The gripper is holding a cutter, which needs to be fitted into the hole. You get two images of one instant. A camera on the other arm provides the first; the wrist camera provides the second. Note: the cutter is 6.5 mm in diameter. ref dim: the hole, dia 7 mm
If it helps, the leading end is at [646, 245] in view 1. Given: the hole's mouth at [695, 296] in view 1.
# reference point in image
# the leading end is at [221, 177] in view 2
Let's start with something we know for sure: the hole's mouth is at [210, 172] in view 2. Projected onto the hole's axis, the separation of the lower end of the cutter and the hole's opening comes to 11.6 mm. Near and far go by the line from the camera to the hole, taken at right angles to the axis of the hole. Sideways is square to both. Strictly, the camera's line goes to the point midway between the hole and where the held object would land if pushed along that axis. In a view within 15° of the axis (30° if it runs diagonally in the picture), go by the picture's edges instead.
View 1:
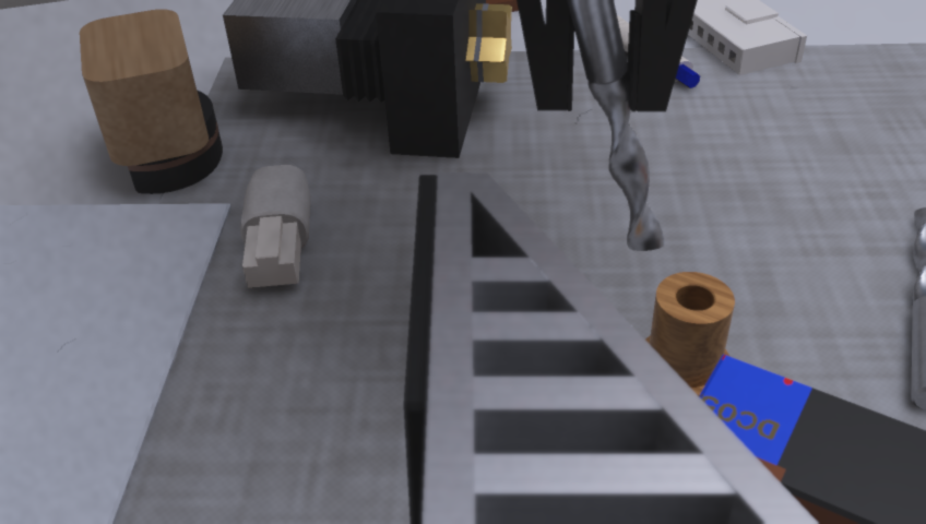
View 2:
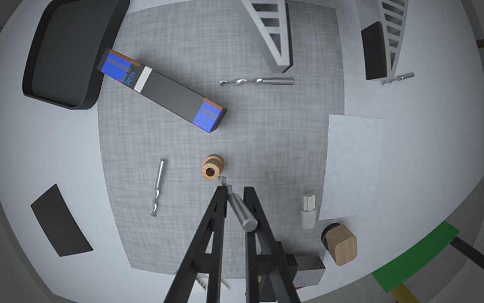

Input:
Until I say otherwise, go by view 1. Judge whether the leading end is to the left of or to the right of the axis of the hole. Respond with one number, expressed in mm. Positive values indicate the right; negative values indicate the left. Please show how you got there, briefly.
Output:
Leading end at [646, 245], hole at [695, 296]
Gap along the axis ≈ 11.6 mm
Pushed straight in, it lands at [640, 294]
Its miss has a component of 54.3 px to the left
Scale that way ≈ 5.56 px/mm
Offset = 54.3 / 5.56 = 9.8 mm
Answer: -9.8
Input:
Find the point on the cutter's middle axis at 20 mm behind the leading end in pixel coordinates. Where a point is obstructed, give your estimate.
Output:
[625, 153]
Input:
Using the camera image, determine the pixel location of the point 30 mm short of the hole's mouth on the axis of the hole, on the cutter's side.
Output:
[718, 160]
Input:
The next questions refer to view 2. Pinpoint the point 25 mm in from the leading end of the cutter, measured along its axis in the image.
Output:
[229, 191]
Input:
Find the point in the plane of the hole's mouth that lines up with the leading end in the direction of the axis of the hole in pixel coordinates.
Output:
[223, 173]
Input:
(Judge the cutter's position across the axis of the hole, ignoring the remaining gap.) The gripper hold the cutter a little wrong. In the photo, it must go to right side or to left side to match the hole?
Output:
Left side
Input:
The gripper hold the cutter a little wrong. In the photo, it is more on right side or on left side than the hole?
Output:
Right side
